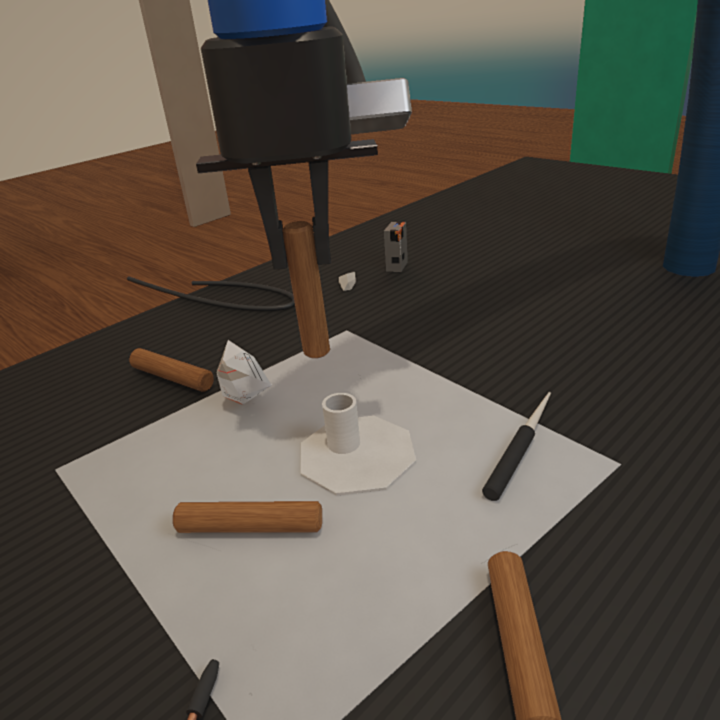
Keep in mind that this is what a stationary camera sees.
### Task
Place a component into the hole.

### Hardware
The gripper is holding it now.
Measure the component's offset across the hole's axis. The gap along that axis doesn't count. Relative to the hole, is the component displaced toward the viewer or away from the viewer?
Away from the viewer

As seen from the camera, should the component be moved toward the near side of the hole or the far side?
near

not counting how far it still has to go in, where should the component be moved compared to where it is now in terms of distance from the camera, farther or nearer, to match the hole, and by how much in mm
nearer, 16 mm

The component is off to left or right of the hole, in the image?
Left

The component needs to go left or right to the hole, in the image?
Right

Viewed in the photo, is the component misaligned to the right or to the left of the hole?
Left
